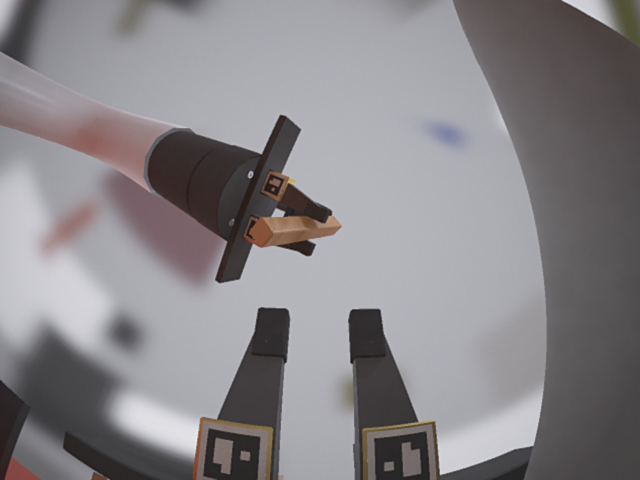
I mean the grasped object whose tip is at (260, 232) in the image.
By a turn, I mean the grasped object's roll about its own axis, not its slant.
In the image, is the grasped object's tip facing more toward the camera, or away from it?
Toward

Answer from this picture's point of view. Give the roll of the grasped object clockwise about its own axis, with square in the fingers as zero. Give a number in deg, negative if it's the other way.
24

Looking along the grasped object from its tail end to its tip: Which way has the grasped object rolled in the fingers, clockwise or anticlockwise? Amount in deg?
Anticlockwise, 24°

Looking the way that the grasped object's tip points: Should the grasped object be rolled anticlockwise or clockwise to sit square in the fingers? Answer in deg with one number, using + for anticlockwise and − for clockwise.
-24
